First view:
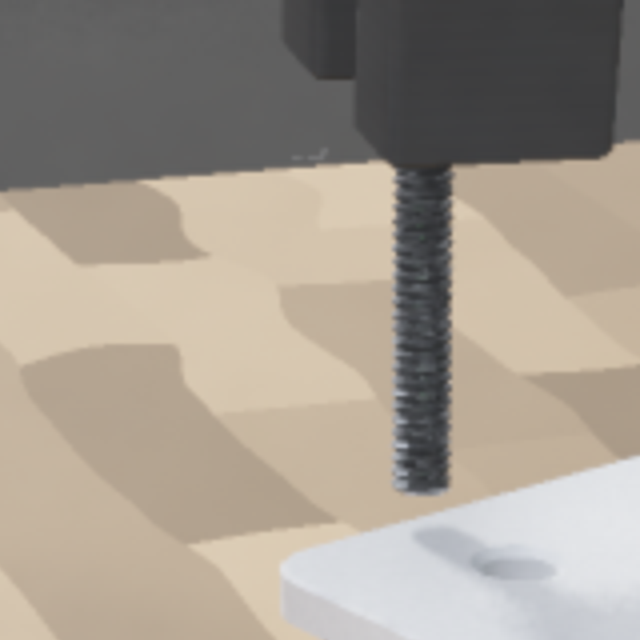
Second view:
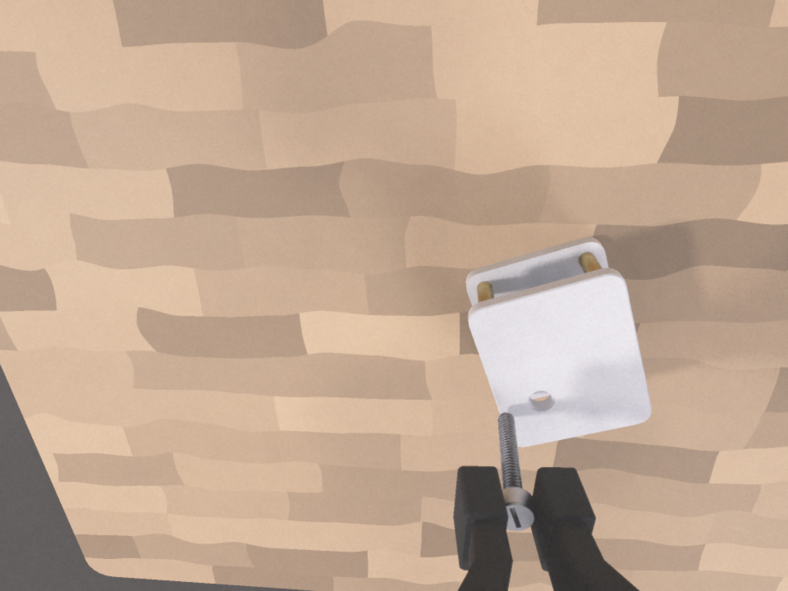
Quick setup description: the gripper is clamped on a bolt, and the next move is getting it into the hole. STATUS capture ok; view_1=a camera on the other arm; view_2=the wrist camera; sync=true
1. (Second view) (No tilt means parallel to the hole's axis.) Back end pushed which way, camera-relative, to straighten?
Away from the camera.

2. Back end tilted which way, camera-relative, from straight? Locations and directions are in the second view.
Toward the camera.

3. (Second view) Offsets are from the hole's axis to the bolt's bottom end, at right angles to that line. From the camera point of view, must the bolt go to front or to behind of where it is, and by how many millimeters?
To front, 2.0 mm

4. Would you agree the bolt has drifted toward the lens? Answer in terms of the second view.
No

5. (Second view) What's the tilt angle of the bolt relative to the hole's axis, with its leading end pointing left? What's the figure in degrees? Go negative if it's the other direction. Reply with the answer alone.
-1
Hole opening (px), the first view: (518, 562)
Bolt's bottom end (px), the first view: (421, 488)
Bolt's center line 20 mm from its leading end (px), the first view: (422, 244)
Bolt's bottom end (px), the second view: (505, 418)
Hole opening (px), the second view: (541, 400)
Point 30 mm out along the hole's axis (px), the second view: (559, 477)
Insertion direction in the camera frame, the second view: [0.10, -0.46, 0.88]
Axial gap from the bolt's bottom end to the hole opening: 3.2 mm
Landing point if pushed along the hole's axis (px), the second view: (504, 411)
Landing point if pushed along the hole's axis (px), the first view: (421, 524)
